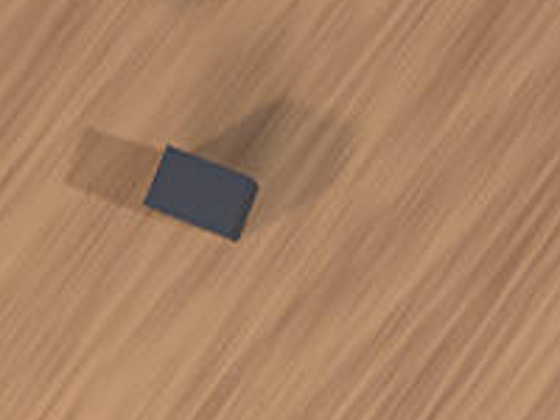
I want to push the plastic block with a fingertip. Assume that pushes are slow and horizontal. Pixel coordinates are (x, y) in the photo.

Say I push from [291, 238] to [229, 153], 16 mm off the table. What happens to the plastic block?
It slides, and turns counterclockwise by about 50° (seen from above).
